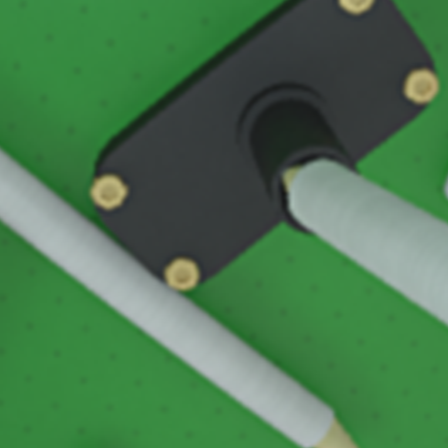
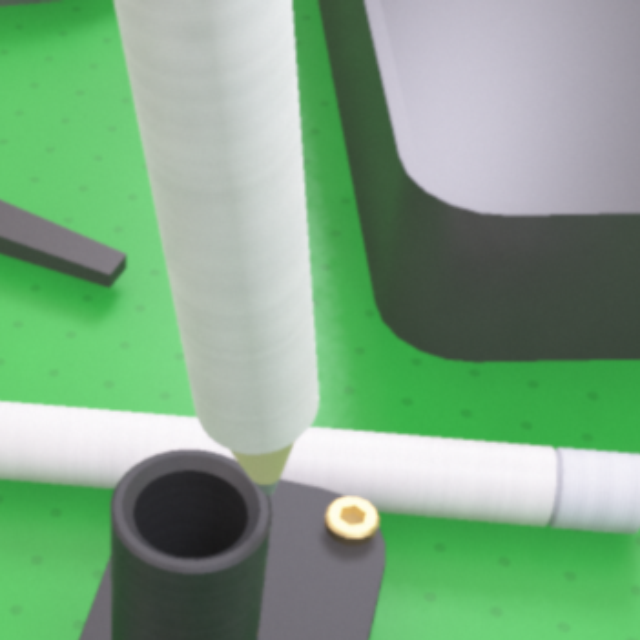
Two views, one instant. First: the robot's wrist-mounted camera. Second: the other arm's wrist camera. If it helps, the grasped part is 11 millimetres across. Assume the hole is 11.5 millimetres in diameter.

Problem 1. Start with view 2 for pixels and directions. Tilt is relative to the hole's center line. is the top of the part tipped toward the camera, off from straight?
yes
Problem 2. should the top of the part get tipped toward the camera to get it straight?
no
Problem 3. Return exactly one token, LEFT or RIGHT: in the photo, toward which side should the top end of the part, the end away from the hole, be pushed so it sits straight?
RIGHT
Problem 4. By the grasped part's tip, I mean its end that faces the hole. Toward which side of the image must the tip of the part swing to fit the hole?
Left
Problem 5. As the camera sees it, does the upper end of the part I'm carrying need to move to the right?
Yes
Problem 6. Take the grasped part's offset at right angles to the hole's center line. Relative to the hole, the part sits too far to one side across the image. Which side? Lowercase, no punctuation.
right
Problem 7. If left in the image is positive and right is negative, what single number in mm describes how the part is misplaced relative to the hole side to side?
-7.5 mm
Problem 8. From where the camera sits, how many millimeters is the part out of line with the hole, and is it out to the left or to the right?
7.5 mm, to the right
